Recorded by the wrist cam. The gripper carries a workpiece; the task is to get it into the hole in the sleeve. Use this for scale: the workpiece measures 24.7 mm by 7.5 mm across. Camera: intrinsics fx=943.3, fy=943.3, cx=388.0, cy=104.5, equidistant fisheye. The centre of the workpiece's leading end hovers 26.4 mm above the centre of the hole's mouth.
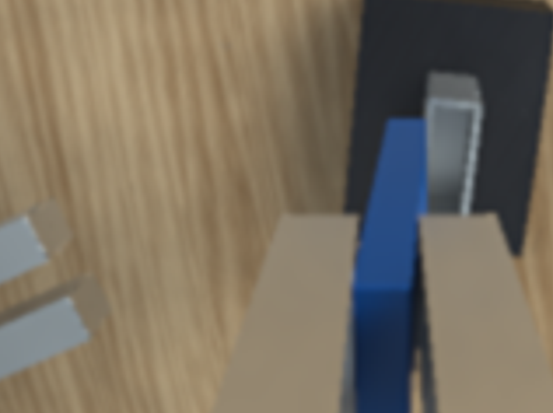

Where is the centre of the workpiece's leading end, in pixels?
(407, 178)

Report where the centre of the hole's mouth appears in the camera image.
(447, 163)

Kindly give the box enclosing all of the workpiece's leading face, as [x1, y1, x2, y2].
[388, 118, 427, 235]

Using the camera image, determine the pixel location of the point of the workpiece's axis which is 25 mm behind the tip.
(400, 230)

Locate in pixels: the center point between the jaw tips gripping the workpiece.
(388, 281)

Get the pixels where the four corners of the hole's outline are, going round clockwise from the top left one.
(434, 105), (475, 109), (460, 219), (421, 215)

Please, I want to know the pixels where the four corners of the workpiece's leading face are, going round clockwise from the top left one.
(388, 118), (427, 119), (426, 235), (389, 234)

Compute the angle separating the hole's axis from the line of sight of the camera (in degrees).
18

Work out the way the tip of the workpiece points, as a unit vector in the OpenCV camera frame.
[0.07, -0.29, 0.95]

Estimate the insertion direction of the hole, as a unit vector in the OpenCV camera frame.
[0.05, -0.24, 0.97]

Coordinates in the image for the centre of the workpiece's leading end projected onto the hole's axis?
(449, 203)

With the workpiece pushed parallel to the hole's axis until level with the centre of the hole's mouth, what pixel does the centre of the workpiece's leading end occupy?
(410, 140)

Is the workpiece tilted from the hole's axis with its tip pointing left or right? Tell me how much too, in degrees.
1° right

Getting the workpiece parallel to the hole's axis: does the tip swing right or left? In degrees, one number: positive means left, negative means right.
1

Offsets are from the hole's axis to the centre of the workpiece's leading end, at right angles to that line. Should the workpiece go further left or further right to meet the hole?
right

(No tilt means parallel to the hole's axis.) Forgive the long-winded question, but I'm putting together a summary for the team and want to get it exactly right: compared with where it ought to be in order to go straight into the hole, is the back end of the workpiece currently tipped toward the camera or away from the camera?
Away

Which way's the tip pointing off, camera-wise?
Toward the camera.

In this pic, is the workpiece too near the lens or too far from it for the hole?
Too near

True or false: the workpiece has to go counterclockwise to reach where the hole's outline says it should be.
False.

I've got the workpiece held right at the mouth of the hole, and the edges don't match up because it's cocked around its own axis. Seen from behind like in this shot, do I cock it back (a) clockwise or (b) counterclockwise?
a
